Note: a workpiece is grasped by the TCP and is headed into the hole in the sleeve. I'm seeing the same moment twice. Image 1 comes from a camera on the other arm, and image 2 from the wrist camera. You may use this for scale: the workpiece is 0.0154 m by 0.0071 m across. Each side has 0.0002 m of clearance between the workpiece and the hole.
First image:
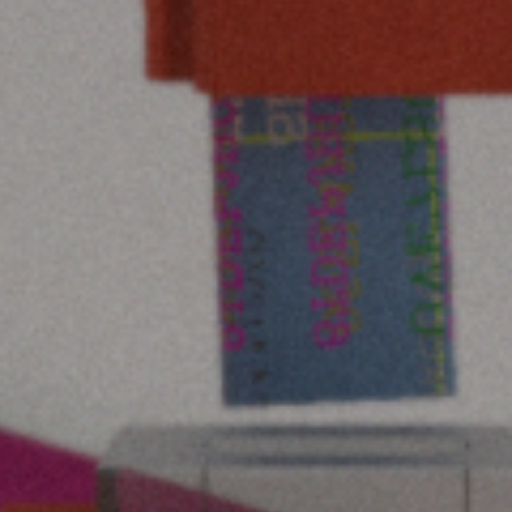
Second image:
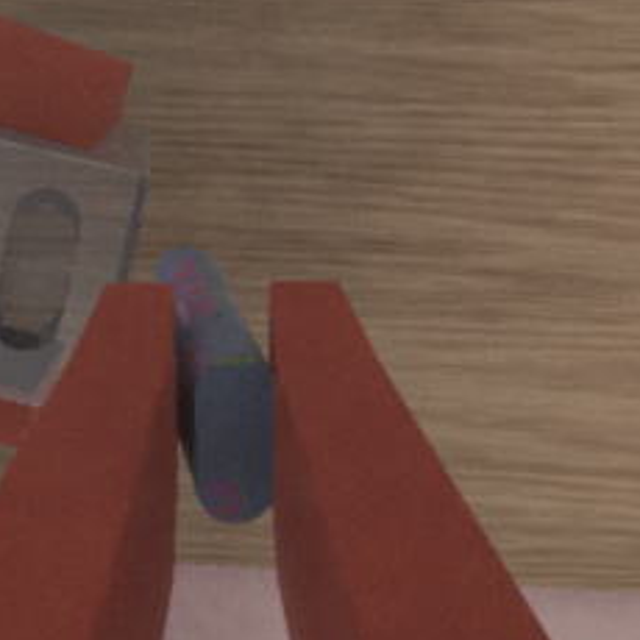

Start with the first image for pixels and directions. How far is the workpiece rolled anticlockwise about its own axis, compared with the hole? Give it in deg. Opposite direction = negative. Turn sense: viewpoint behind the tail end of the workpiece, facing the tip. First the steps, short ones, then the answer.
Across its tip, its midline runs from [224, 406] to [452, 395]
Matched to the hole, that would run from [222, 405] to [457, 396]
So it's rolled about 15° anticlockwise
=> 15

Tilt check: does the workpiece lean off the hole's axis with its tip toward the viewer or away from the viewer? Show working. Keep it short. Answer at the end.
If it were straight, the workpiece would be seen about 83° from end-on
It's seen about 88° from end-on
Its tail end leans 88 - 83 = 5° away from the viewer, so its tip points toward the viewer
=> Toward

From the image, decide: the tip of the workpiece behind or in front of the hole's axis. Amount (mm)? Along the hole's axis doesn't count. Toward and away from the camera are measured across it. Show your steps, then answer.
The first image: tip at [339, 400], hole at [336, 445]
The second image: tip at [188, 319], hole at [33, 279]
Let g be the gap along the axis, d the offset away from the first image's camera, and s the offset to the right in the first image
s ≈ 0.2 mm
In the first image it looks 2.9 mm out along the axis: 0.99 g + 0.14 d = 2.9
In the second image it looks 16.5 mm across the axis (right is positive): 1.0 d - 0.03 s = 16.5
Solving: g = 0.6 mm, d = 16.5 mm
=> Behind, 16.5 mm
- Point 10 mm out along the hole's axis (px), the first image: [336, 276]
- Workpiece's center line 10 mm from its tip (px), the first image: [333, 246]
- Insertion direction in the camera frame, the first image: [0.00, 0.99, 0.14]
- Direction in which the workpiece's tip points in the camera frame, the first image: [0.04, 1.00, 0.05]
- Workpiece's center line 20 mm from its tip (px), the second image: [212, 380]
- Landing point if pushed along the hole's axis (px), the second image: [188, 317]
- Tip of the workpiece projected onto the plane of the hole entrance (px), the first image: [339, 409]
